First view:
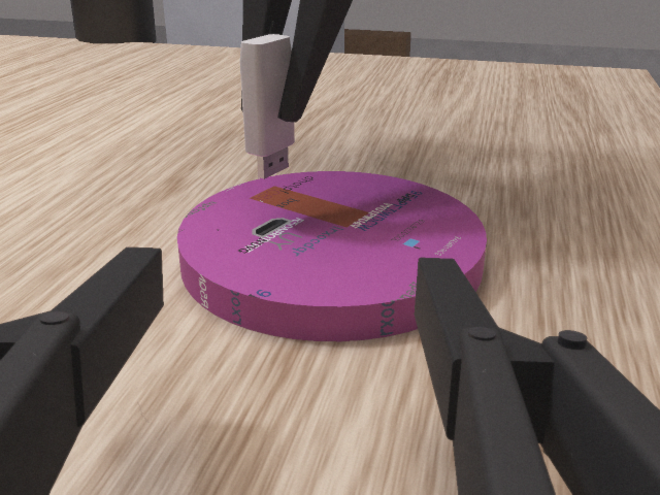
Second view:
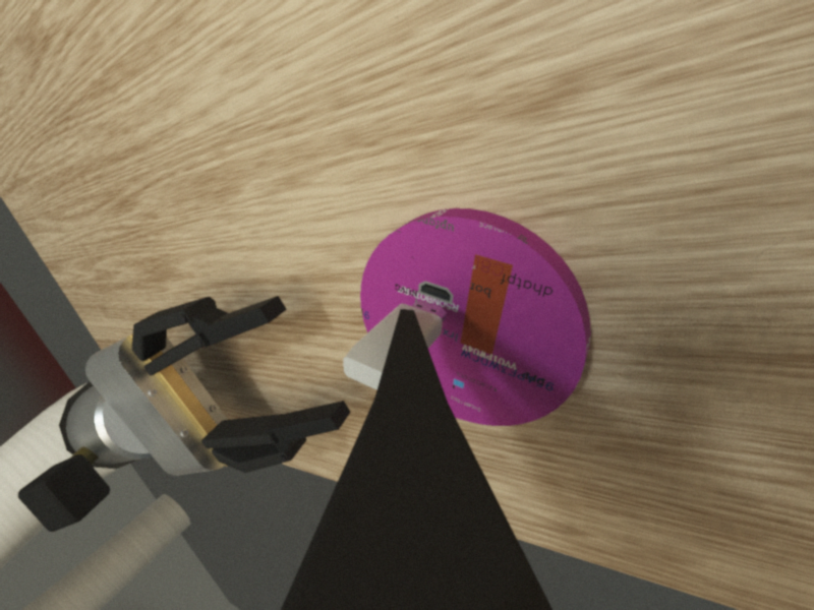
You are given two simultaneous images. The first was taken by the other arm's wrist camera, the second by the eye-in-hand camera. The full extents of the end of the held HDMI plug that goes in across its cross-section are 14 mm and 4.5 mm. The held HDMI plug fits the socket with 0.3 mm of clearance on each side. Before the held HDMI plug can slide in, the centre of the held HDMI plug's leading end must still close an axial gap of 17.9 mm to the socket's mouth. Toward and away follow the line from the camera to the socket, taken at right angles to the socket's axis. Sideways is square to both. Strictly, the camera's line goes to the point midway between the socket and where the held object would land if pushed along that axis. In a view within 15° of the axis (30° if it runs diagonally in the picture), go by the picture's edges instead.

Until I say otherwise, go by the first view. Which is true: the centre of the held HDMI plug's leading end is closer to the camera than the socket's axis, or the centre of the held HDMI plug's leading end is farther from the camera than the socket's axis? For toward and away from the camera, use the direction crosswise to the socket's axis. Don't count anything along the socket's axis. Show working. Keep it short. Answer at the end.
The first view: tip at (271, 172), socket at (270, 226)
The second view: tip at (430, 308), socket at (435, 291)
Let g be the gap along the axis, d the offset away from the first view's camera, and s the offset to the right in the first view
s ≈ 1.2 mm
In the first view it looks 19.3 mm out along the axis: 0.9 g + 0.43 d = 19.3
In the second view it looks 6.0 mm out along the axis: 0.62 g - 0.75 d + 0.24 s = 6.0
Solving: g = 18.0 mm, d = 7.2 mm
Answer: farther

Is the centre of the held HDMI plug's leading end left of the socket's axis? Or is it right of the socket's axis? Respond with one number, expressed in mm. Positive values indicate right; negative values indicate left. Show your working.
Tip at (271, 172), socket at (270, 226)
Gap along the axis ≈ 17.9 mm
Pushed straight in, it lands at (273, 218)
Its miss has a component of 3.4 px right
Scale that way ≈ 2.78 px/mm
Offset = 3.4 / 2.78 = 1.2 mm
Answer: 1.2

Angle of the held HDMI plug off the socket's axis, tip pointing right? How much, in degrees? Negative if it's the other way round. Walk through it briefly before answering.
Tip at (271, 172)
30 mm back along its center line: (267, 88)
If it were straight, that would be at (268, 88)
The difference has a component of 0.6 px left
At about 3.0 px/mm, that's 0.6 / 3.0 = 0.2 mm
Its tail end leans asin(0.2 / 30) = 0° that way
Answer: 0
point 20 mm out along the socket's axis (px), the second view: (414, 313)
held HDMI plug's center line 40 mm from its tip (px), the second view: (375, 364)
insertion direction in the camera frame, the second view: [0.48, -0.46, 0.74]
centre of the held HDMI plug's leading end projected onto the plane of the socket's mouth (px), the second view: (449, 288)
